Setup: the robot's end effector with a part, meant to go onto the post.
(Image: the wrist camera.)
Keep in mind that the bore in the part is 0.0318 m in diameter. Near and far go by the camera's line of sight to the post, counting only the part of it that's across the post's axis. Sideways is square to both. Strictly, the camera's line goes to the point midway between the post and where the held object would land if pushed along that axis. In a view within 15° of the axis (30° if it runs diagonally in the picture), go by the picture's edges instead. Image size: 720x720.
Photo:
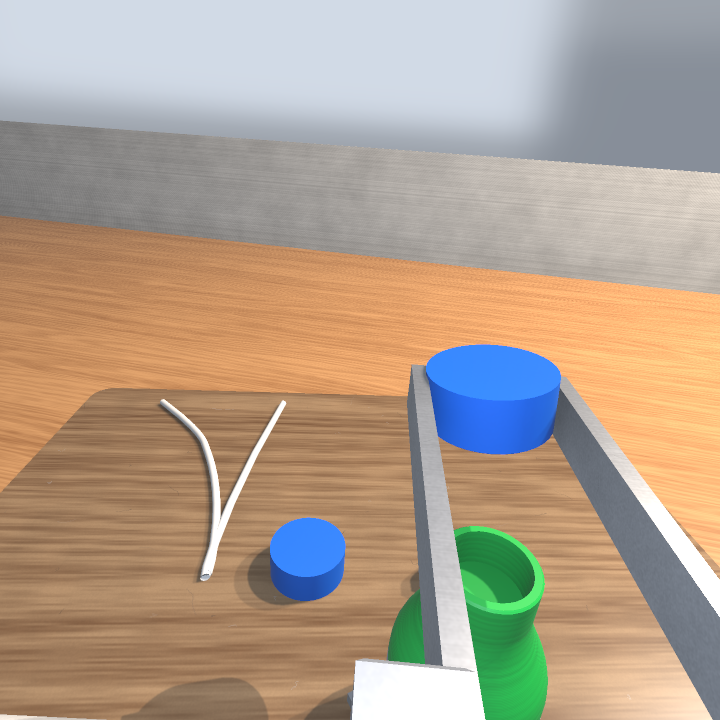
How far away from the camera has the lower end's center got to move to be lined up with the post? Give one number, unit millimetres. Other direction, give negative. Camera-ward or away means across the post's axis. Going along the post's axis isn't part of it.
-18.6
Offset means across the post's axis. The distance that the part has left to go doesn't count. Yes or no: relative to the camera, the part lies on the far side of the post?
Yes
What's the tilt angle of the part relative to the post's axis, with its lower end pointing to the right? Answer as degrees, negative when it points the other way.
6.4
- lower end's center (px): (487,418)
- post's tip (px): (489,564)
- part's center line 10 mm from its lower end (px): (489,388)
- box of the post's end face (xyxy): [438, 526, 542, 610]
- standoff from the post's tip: 35.7 mm
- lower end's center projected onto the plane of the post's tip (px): (467,511)
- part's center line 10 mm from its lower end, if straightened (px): (493,388)
